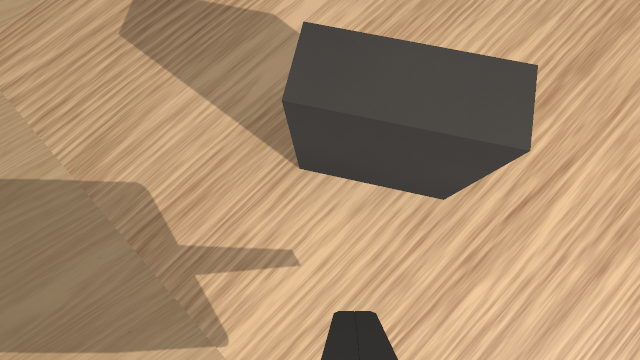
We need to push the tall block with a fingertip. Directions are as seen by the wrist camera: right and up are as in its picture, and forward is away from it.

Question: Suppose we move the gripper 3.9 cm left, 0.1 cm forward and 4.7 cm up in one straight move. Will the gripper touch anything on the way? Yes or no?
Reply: No
